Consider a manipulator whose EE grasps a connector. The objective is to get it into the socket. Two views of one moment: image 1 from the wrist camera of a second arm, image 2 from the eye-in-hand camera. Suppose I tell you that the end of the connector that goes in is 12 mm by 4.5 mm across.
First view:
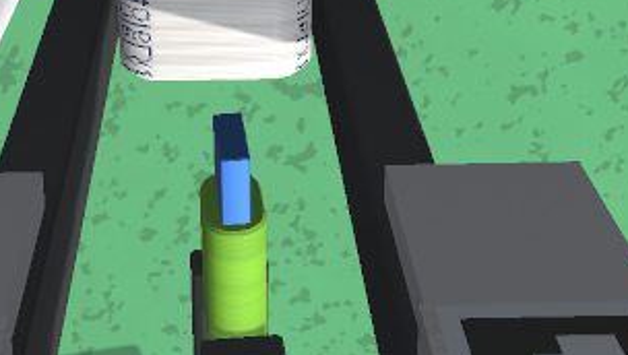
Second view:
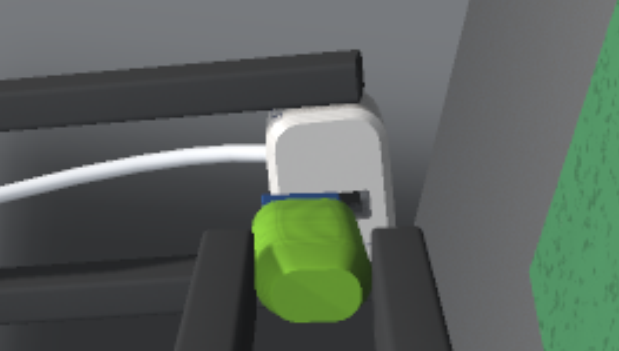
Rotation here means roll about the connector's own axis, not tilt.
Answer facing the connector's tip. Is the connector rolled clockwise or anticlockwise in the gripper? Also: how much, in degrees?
0.0°
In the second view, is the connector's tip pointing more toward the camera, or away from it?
away
